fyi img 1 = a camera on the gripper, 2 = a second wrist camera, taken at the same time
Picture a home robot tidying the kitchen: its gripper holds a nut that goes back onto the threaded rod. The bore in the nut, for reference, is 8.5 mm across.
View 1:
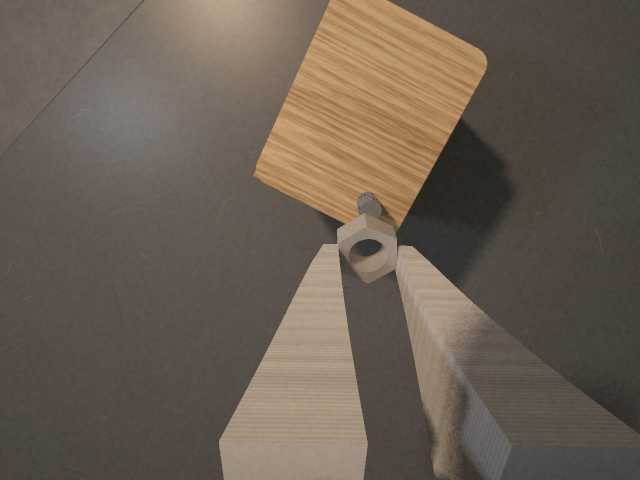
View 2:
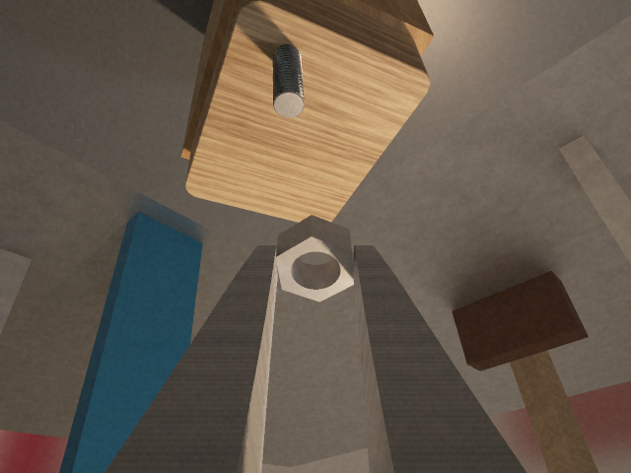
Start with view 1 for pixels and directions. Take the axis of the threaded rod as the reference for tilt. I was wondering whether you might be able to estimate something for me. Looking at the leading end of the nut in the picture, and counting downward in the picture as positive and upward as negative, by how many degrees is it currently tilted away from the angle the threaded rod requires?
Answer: -16°
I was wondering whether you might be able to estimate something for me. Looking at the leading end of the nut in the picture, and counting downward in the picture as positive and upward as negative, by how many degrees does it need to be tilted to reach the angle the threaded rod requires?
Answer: +16°
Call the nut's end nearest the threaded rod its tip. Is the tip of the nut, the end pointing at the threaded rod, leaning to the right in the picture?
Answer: No
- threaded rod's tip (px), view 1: (370, 211)
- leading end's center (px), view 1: (364, 240)
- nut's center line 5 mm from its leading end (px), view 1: (367, 251)
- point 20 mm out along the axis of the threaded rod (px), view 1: (374, 222)
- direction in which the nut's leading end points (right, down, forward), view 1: [0.00, -0.49, 0.87]
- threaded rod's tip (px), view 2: (288, 105)
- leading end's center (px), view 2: (315, 247)
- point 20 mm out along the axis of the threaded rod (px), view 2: (291, 160)
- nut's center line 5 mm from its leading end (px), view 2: (315, 264)
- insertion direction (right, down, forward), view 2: [-0.06, -0.79, 0.61]
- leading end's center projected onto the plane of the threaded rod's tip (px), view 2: (304, 105)
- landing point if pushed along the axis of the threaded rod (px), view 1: (358, 210)
